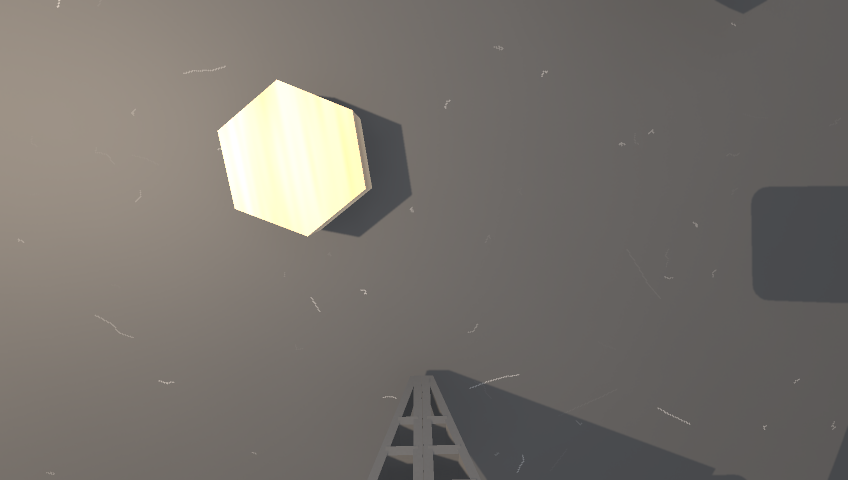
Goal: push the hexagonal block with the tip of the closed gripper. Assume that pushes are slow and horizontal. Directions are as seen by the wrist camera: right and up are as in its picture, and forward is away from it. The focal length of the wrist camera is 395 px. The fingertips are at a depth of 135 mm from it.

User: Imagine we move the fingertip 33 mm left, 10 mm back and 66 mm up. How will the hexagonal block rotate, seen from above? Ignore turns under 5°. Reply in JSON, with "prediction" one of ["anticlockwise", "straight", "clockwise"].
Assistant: {"prediction": "straight"}

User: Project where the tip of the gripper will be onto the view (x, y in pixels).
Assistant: (316, 186)

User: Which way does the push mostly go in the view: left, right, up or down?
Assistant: up

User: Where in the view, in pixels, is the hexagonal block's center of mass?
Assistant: (300, 161)
